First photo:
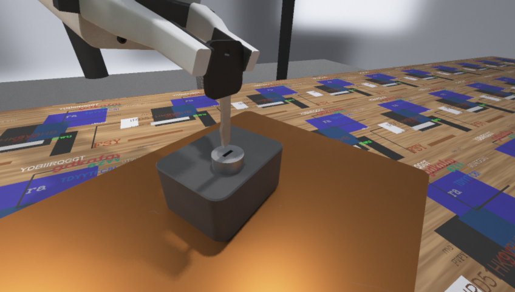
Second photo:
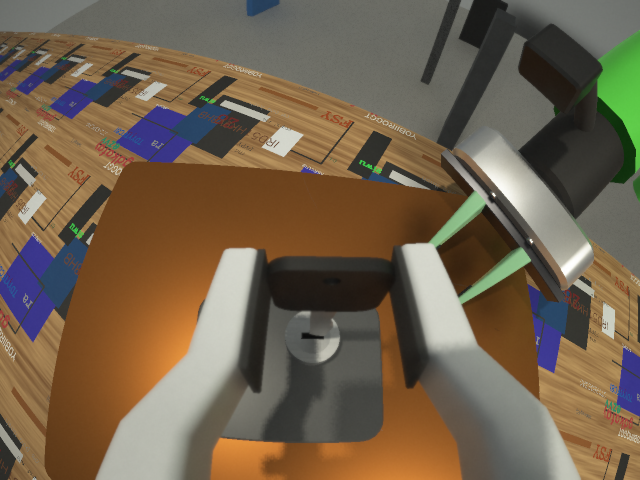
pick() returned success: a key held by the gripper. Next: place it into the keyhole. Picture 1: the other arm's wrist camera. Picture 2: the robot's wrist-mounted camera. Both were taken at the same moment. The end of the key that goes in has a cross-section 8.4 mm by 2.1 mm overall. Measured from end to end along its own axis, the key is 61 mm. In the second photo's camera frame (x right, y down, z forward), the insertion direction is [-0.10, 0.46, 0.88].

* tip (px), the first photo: (224, 146)
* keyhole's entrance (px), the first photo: (227, 153)
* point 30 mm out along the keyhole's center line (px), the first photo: (225, 111)
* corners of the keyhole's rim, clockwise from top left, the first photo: (221, 155), (230, 149), (233, 151), (224, 157)
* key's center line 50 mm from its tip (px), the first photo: (224, 64)
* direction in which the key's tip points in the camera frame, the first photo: [-0.08, 0.85, 0.52]
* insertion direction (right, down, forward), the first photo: [-0.03, 0.84, 0.54]
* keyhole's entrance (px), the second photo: (312, 335)
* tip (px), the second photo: (320, 333)
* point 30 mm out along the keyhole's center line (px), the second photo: (319, 317)
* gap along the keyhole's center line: 7 mm
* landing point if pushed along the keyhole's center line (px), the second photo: (319, 336)
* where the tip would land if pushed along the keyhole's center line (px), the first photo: (225, 155)
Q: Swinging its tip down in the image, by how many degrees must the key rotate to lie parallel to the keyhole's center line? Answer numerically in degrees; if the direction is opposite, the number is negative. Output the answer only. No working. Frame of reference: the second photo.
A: -1
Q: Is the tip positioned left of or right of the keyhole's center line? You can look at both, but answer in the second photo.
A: right
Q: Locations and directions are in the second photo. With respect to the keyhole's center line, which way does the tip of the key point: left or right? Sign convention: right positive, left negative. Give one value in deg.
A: +3
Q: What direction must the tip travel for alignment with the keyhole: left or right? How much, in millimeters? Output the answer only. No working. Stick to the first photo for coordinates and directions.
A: right, 2 mm
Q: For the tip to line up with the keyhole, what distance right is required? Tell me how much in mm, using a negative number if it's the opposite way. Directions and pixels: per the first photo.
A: +2
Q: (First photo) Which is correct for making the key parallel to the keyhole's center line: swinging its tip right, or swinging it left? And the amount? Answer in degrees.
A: right, 3°
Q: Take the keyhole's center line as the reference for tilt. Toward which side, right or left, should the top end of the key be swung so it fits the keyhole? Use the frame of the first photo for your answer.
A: left
